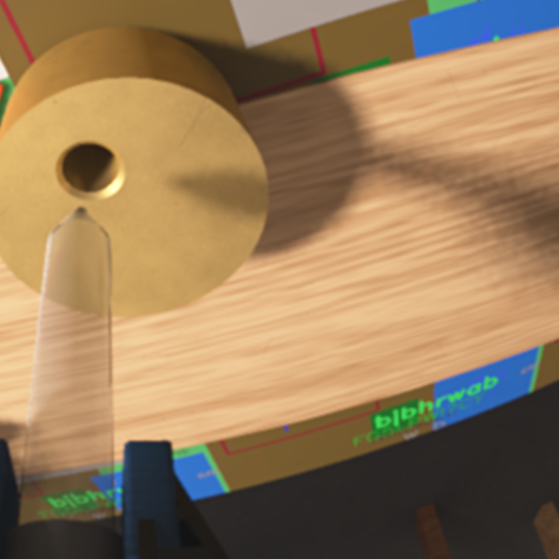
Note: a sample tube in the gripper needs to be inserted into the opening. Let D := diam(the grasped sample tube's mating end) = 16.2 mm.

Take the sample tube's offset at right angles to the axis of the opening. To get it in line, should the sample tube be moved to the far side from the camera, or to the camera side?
To the far side from the camera, 1.4 mm.
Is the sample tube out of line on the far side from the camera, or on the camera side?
On the camera side, 1.4 mm.
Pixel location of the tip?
x=80, y=212
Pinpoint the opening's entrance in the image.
x=90, y=171
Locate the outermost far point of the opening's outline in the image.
x=89, y=195
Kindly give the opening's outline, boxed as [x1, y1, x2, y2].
[61, 145, 119, 195]
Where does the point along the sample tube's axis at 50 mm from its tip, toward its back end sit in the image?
x=73, y=348
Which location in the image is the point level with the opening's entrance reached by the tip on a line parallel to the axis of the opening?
x=83, y=167
